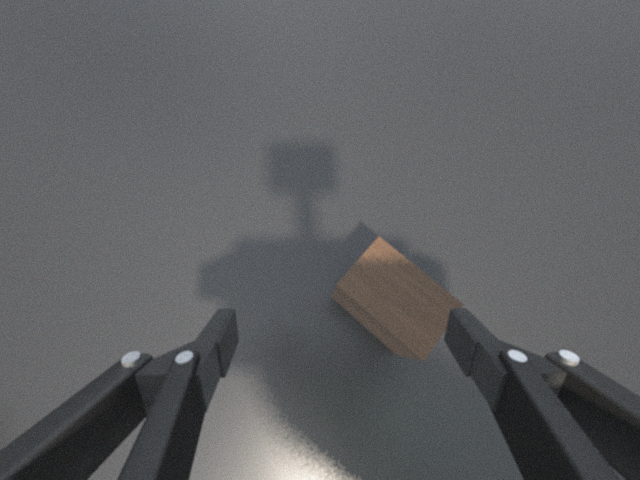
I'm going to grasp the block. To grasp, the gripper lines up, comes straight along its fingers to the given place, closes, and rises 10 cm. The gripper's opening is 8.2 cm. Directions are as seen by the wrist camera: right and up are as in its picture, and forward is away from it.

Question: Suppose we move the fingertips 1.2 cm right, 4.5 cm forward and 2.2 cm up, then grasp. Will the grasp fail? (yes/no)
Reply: yes
